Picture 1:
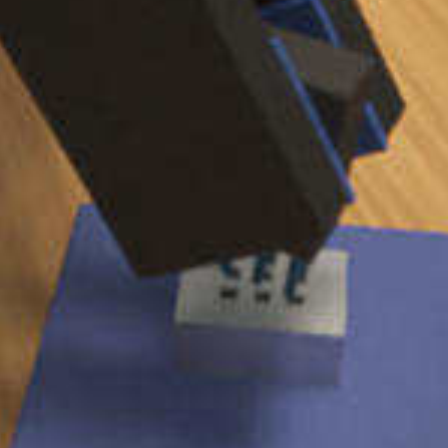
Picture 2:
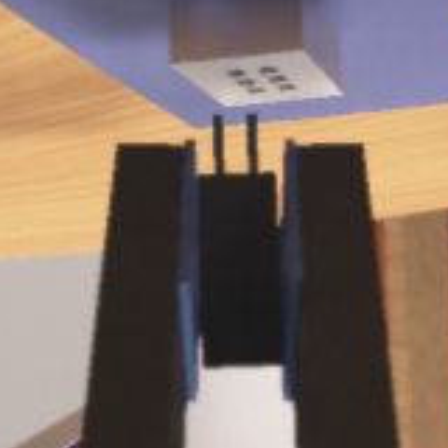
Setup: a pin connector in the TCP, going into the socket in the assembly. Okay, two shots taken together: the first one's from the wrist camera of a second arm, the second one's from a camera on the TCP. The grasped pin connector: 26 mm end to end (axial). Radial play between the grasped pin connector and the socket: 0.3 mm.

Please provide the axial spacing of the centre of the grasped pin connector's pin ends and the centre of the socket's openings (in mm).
4.1
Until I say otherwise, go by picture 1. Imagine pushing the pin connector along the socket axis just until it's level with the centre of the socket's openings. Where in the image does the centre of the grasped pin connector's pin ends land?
[261, 303]
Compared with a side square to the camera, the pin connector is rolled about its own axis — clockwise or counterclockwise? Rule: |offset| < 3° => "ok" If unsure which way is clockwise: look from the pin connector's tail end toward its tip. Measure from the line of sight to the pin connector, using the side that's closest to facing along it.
clockwise
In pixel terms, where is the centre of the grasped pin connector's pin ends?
[263, 272]
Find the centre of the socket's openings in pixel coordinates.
[263, 285]
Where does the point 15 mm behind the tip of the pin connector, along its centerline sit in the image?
[286, 152]
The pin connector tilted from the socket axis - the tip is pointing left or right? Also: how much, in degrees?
5° left
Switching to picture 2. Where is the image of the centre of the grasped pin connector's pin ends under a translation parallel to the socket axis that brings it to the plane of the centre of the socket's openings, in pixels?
[234, 83]
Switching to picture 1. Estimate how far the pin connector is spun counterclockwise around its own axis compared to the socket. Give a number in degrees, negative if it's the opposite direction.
-18
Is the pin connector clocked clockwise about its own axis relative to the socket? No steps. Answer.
yes
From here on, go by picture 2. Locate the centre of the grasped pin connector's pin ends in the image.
[234, 120]
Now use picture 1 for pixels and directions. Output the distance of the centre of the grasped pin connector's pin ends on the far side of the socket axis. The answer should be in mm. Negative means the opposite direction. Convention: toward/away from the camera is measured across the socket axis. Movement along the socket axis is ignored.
-3.0
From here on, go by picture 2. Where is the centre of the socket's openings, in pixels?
[260, 80]
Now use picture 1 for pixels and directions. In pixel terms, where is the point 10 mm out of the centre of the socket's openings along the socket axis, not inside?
[268, 209]
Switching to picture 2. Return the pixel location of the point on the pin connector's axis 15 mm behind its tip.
[239, 261]
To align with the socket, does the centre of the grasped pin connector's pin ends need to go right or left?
right
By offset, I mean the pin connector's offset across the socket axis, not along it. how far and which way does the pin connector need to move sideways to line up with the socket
2.8 mm right
